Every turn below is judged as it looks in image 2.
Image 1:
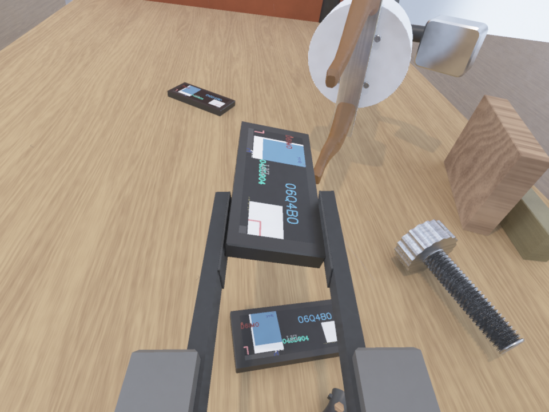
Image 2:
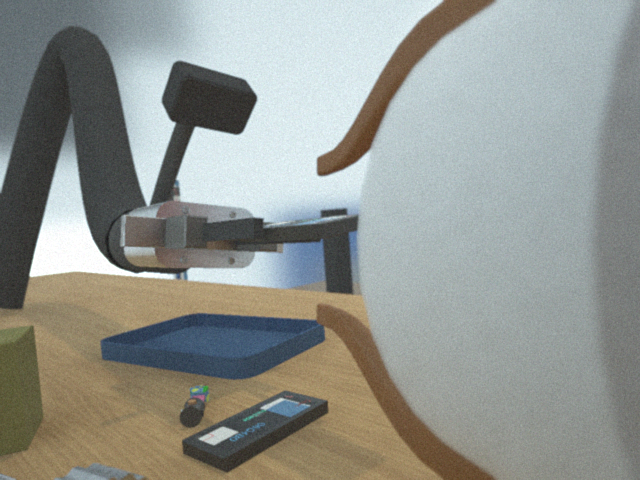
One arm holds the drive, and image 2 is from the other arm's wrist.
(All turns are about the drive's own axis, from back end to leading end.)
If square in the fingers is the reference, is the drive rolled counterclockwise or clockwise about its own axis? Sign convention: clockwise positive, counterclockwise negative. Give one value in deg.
-13
